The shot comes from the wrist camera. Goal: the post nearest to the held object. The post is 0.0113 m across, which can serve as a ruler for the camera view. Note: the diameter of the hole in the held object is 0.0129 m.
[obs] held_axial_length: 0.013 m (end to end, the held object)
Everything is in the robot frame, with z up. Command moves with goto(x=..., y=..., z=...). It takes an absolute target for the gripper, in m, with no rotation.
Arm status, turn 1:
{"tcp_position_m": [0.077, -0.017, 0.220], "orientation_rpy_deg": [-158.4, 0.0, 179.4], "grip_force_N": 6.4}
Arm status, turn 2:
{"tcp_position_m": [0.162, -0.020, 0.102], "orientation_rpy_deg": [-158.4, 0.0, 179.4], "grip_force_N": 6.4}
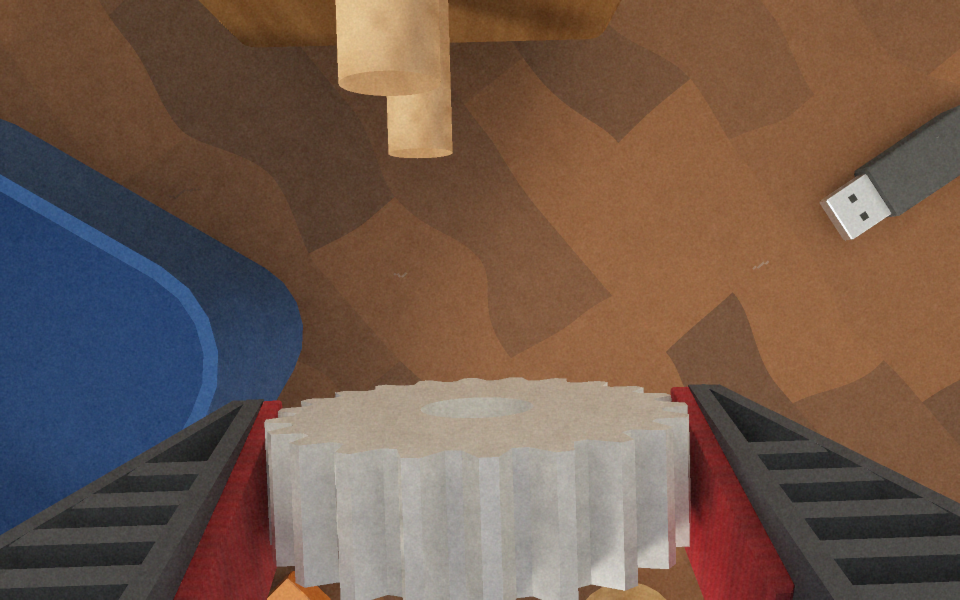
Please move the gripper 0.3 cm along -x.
goto(x=0.159, y=-0.020, z=0.102)
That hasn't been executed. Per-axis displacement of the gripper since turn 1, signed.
[0.085, -0.003, -0.118]
